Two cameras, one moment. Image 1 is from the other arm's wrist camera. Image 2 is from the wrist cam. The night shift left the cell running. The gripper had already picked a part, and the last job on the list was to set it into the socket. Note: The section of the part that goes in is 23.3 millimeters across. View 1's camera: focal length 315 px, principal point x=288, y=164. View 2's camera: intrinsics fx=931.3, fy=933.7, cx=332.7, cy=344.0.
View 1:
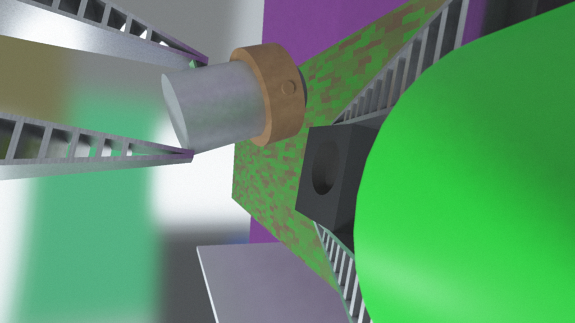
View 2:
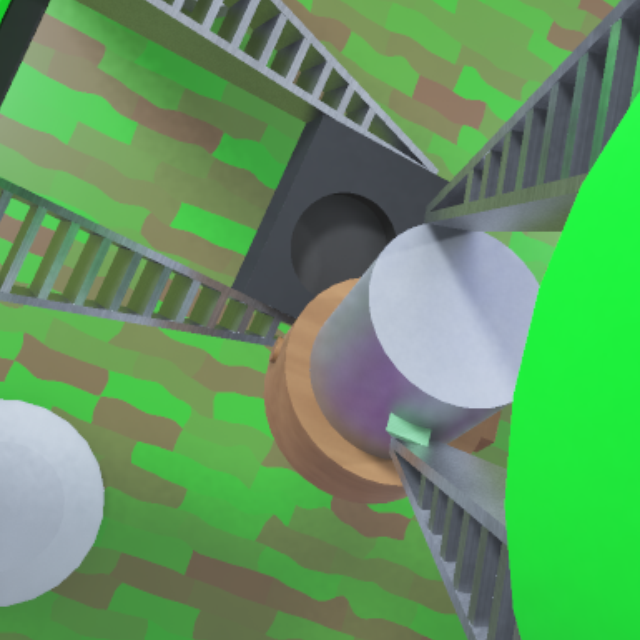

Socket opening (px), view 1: x=324, y=166
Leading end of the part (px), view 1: x=293, y=88
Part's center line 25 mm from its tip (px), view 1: x=239, y=101
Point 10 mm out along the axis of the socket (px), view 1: x=302, y=163
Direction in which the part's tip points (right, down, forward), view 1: [0.86, -0.30, 0.42]
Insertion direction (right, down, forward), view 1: [0.92, 0.16, 0.35]
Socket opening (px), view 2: x=344, y=249
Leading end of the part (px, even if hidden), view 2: x=350, y=413
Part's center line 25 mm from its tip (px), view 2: x=398, y=369
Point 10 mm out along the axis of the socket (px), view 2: x=359, y=249
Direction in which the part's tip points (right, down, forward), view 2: [-0.32, 0.37, 0.87]
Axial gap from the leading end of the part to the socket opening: 16.1 mm
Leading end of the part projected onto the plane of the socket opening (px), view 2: x=328, y=401
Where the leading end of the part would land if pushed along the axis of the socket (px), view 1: x=325, y=97
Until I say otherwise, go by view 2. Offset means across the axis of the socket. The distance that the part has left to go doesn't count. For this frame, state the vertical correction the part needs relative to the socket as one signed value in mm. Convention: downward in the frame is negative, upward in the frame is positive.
+32.3 mm
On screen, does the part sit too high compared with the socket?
No
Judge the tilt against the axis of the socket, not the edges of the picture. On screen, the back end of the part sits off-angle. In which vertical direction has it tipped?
Up
